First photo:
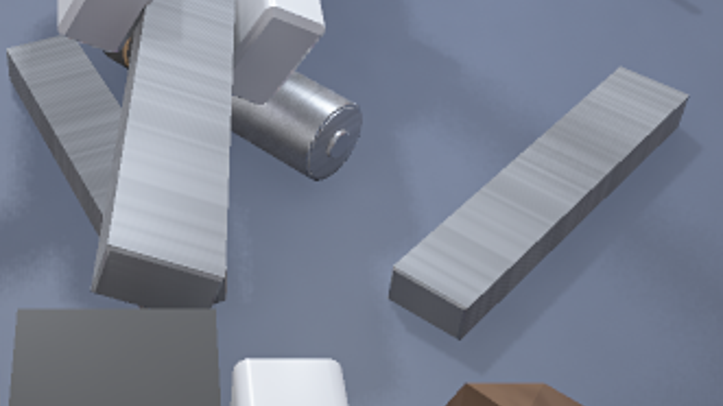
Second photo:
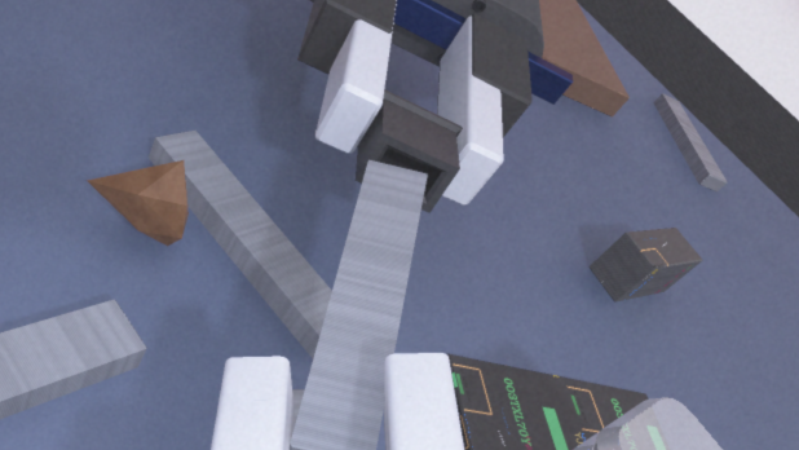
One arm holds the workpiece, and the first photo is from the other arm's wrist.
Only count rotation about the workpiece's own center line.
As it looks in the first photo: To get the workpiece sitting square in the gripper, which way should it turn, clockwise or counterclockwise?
clockwise

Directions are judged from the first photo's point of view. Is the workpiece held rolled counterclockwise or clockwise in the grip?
counterclockwise

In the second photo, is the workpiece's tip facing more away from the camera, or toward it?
away
